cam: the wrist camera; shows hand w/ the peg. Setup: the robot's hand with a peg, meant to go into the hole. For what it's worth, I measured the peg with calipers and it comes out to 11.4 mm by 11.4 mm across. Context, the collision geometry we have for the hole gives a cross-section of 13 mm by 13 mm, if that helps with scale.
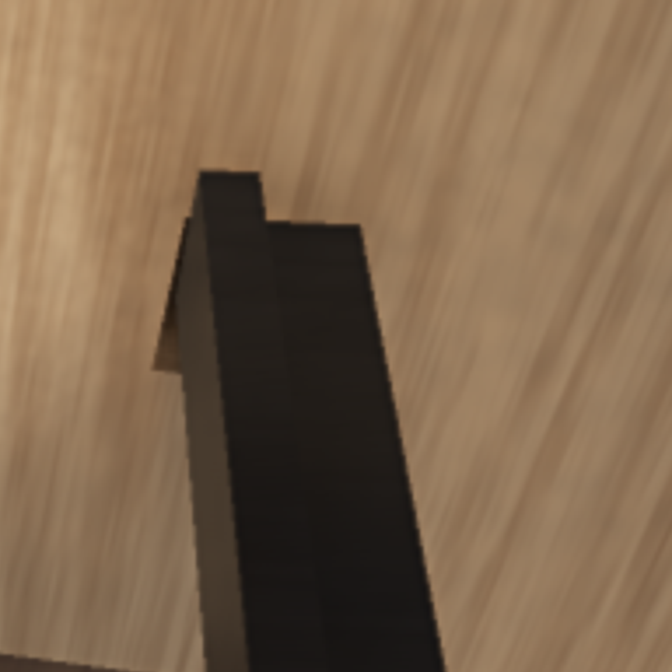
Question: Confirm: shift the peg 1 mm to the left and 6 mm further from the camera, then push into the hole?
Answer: No. Tilt the peg's rear end 10° nearer to the camera, pivoting on its leading end. Roll it 3° clockwise, as seen from its rear end. Then make that move, and push it straight in.
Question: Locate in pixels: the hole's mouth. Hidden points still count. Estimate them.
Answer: (259, 308)
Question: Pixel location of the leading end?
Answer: (271, 239)
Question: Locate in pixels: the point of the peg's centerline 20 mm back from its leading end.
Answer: (301, 461)
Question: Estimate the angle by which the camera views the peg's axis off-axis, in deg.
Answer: 42°
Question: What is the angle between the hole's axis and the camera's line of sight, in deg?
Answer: 34°
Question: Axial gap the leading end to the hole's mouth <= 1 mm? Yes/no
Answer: Yes
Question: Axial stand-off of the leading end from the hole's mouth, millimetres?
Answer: 1 mm
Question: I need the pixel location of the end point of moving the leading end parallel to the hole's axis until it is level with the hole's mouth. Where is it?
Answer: (270, 231)
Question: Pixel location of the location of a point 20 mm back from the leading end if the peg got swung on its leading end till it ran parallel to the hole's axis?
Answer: (292, 419)
